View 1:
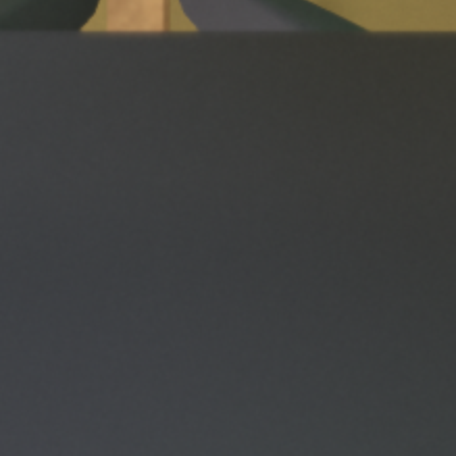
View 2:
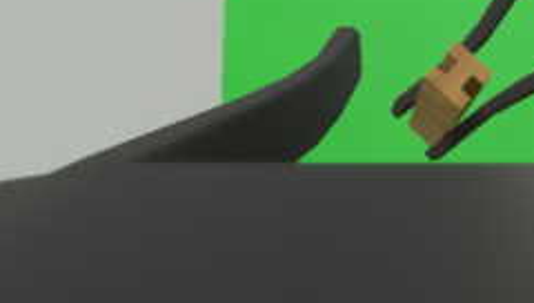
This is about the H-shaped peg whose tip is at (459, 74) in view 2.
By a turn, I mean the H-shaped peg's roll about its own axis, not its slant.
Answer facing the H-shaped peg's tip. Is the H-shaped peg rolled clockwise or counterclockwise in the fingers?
Counterclockwise
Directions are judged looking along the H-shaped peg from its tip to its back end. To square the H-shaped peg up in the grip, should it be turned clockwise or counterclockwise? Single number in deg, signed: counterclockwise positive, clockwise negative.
-7.9
